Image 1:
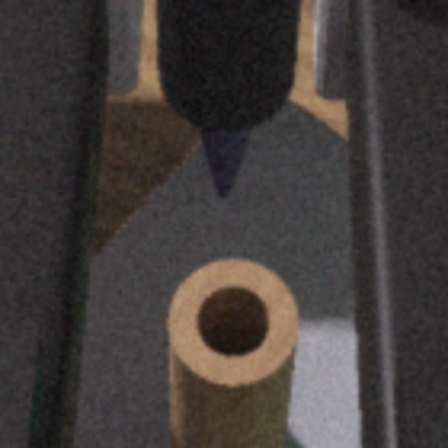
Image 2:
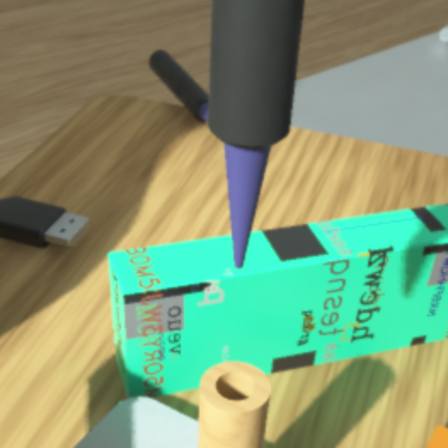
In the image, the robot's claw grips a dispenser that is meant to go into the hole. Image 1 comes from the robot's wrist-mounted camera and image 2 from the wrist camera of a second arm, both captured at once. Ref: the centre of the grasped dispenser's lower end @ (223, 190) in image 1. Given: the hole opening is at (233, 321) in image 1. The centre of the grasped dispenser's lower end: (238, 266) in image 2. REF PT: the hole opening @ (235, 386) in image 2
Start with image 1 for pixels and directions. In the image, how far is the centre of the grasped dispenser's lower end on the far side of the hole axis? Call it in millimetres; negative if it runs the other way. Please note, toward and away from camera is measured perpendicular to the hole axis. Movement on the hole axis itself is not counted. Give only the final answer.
1.3
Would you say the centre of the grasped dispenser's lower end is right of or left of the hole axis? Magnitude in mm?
Left, 1.3 mm
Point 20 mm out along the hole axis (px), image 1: (236, 239)
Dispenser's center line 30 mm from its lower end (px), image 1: (227, 25)
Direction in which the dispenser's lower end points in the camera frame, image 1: [-0.02, 0.59, 0.81]
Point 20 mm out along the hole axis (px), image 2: (242, 298)
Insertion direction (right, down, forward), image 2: [-0.04, 0.74, 0.67]
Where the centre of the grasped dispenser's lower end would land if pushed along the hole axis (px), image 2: (229, 391)
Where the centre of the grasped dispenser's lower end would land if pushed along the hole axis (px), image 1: (220, 308)
